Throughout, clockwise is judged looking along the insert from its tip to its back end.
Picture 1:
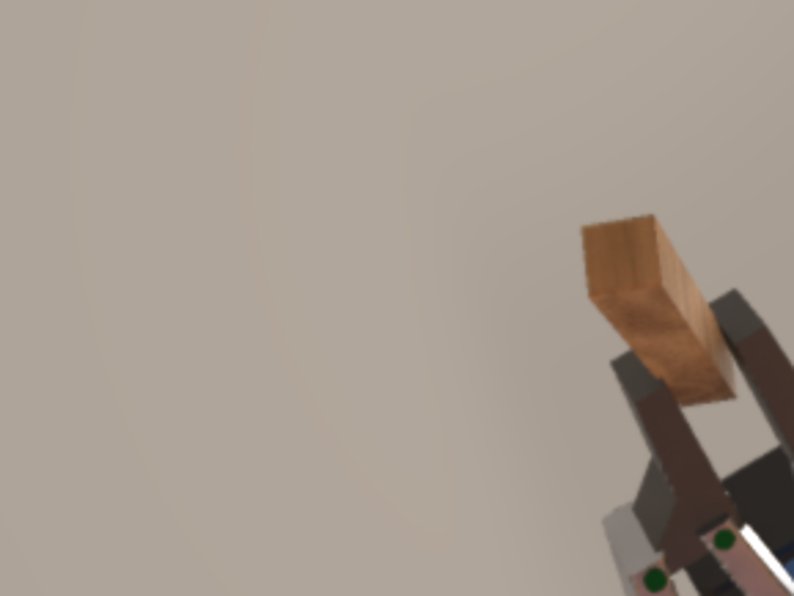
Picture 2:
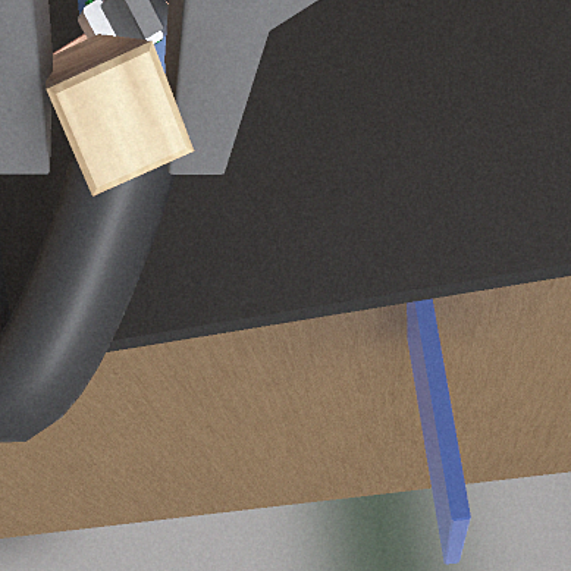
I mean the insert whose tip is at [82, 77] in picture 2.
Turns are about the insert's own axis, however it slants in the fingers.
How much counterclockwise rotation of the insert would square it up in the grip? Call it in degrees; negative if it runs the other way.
23

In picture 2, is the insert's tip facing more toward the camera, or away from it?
away

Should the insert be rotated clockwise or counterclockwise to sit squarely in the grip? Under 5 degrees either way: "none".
counterclockwise
